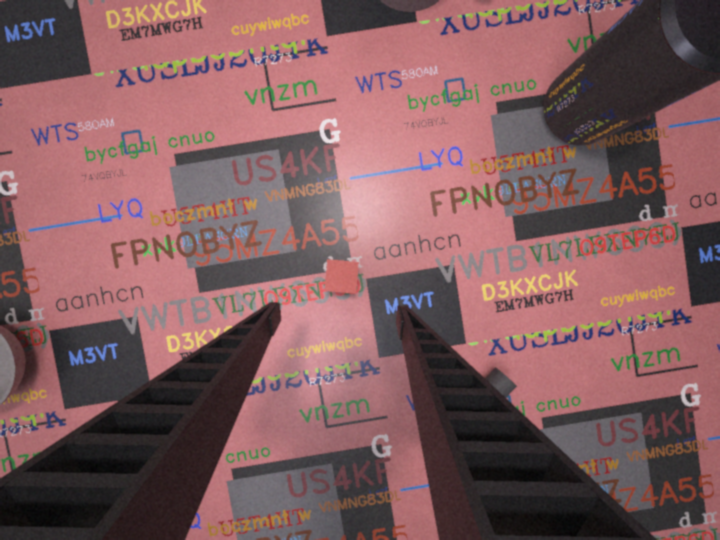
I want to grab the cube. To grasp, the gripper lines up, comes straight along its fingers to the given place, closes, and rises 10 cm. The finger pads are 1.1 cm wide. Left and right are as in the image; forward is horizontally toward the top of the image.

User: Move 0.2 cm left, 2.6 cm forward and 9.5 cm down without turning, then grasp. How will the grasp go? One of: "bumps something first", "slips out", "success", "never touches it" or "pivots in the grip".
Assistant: success

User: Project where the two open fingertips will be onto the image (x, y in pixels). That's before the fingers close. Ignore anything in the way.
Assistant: (308, 263) and (379, 265)

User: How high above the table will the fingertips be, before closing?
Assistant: 2.2 cm

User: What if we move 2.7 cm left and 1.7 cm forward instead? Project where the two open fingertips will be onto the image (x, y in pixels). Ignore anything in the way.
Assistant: (232, 280) and (348, 283)

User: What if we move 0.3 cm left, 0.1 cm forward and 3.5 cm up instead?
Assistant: (250, 322) and (399, 326)

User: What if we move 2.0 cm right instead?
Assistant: (316, 311) and (431, 314)

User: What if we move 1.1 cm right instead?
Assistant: (301, 311) and (416, 314)

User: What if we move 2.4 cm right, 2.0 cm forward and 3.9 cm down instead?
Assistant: (331, 273) and (423, 275)

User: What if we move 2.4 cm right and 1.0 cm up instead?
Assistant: (321, 313) and (444, 316)

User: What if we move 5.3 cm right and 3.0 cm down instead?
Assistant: (372, 303) and (468, 305)

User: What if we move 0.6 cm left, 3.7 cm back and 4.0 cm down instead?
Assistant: (288, 352) and (379, 354)
